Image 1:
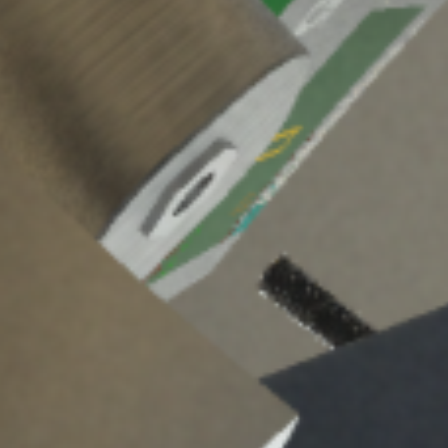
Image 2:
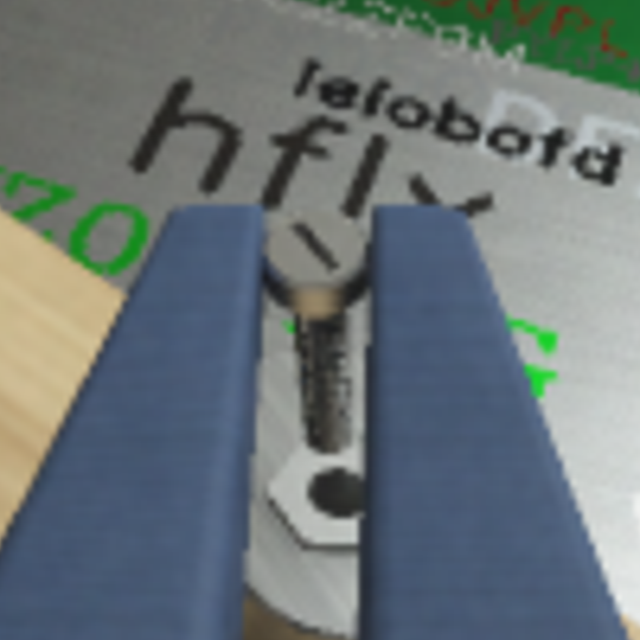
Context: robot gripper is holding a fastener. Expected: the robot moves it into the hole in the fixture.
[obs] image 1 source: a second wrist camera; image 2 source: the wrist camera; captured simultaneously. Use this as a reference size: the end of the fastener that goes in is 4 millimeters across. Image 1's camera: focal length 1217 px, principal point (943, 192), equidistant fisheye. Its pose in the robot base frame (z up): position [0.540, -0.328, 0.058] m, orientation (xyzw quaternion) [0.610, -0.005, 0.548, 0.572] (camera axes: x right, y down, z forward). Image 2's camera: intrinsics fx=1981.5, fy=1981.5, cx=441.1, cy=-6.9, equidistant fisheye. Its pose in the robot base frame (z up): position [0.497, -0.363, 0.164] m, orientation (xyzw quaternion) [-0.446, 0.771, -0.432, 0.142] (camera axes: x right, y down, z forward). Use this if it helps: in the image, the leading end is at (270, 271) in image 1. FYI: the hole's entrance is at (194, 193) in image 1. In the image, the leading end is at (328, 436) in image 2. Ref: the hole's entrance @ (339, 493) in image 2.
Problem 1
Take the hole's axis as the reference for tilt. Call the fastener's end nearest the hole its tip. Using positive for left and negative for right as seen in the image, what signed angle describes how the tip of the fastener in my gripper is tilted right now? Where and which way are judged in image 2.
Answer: -9°
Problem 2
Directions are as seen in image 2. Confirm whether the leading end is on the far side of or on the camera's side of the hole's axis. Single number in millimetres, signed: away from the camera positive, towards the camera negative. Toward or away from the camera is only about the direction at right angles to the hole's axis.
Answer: -2.9
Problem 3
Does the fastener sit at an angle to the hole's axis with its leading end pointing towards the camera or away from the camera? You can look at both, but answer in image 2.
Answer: away
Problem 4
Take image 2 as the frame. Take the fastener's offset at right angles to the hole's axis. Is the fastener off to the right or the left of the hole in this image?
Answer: The left
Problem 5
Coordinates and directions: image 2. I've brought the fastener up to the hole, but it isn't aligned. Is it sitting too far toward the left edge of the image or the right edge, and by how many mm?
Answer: The left edge, 1.8 mm
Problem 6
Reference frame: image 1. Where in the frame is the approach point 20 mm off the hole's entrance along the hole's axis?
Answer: (353, 353)
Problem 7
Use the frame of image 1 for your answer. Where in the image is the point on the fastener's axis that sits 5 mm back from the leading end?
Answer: (314, 307)
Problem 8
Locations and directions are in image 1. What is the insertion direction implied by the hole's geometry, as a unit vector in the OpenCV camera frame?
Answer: [-0.67, -0.69, -0.26]
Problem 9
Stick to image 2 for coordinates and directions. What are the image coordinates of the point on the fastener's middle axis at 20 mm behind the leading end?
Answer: (316, 265)
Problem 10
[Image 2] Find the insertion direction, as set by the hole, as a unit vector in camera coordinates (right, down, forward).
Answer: [-0.17, 0.79, 0.59]
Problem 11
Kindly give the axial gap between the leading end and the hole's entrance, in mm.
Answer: 10.1 mm
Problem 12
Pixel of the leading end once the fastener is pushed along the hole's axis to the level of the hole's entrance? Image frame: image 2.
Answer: (312, 515)
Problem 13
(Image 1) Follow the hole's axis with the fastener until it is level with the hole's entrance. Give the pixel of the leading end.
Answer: (189, 187)
